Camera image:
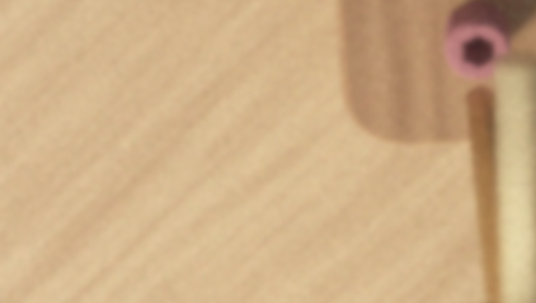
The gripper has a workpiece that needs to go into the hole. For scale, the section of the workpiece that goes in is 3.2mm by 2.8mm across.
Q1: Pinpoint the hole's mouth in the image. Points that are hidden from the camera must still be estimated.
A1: (478, 51)
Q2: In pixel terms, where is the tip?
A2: (481, 101)
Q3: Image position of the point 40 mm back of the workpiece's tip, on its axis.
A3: (503, 280)
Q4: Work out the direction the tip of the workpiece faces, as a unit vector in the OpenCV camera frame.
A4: [-0.11, -0.22, 0.97]
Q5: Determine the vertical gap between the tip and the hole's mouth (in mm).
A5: 6 mm
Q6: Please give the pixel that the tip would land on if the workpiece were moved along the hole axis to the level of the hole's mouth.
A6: (479, 72)
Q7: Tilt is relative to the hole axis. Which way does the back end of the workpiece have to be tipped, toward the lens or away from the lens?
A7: Away from the lens
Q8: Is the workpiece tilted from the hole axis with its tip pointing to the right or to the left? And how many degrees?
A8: Left, 1°
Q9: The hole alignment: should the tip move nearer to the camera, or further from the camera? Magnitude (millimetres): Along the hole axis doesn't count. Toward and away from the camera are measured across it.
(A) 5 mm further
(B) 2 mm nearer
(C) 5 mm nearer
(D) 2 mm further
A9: B
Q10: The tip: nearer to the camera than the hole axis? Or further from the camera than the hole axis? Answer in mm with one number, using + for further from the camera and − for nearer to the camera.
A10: 2
